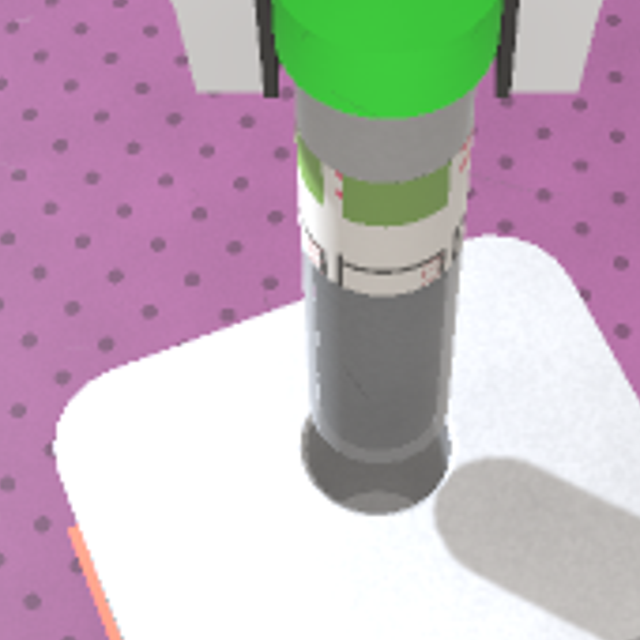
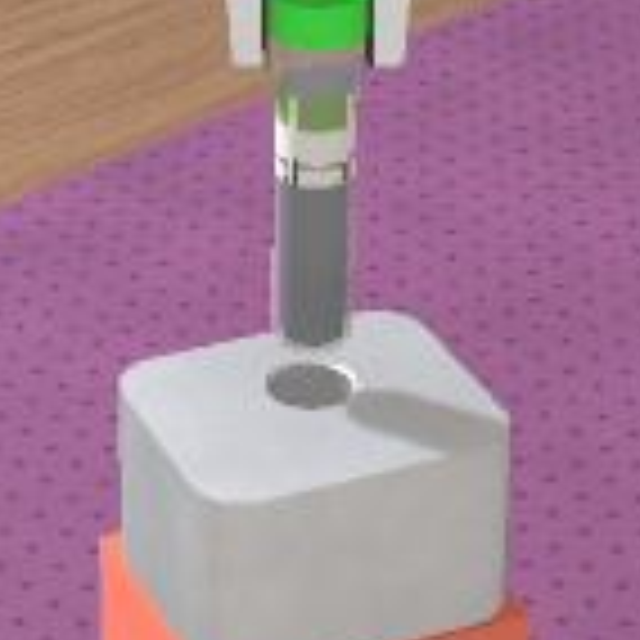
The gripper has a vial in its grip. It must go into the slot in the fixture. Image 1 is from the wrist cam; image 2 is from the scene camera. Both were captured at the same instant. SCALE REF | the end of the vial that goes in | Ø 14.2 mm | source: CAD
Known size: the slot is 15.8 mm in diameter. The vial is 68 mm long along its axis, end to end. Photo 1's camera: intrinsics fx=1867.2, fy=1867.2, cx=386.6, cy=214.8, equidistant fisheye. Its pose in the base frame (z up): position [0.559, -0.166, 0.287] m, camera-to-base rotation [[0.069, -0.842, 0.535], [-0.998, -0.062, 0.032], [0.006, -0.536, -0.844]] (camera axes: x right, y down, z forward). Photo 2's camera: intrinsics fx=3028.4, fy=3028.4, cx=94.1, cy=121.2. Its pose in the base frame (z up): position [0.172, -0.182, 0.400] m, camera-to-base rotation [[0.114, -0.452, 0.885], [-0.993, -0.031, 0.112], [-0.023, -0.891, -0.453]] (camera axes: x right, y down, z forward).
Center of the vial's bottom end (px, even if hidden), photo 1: (378, 405)
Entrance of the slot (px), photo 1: (378, 444)
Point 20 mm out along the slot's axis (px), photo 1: (378, 357)
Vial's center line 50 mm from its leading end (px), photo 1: (384, 112)
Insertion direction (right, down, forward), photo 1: [-0.01, 0.54, 0.84]
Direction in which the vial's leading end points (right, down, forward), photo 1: [-0.01, 0.55, 0.83]
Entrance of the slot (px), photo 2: (311, 384)
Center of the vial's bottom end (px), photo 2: (311, 335)
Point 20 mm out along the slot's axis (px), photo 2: (312, 289)
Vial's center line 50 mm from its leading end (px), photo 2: (316, 85)
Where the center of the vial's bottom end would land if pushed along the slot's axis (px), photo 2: (311, 386)
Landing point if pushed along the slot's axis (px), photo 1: (378, 451)
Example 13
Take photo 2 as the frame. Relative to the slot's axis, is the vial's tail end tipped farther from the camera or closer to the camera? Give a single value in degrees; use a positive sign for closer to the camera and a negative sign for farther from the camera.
-1
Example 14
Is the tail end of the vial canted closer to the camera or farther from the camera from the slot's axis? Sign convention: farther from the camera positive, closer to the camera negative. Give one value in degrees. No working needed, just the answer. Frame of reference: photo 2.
1
